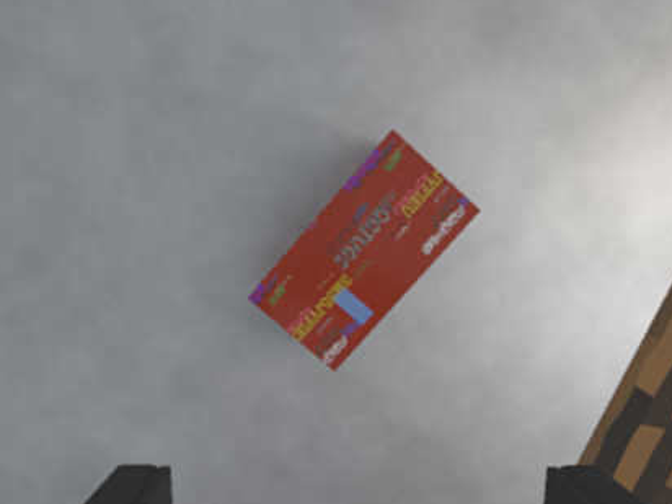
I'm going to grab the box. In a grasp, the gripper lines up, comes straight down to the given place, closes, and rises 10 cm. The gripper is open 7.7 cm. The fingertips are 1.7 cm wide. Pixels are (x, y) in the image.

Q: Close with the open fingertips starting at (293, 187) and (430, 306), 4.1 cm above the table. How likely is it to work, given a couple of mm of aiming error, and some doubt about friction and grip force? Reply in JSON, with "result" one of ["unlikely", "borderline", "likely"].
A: {"result": "borderline"}
